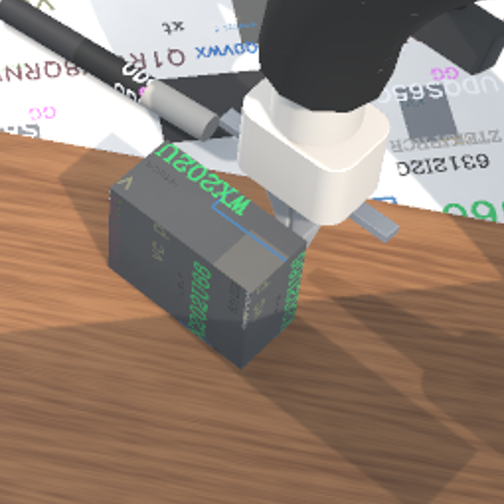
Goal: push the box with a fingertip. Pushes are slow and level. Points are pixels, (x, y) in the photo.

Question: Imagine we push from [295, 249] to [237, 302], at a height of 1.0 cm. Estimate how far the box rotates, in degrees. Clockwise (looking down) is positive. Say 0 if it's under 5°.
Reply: 14
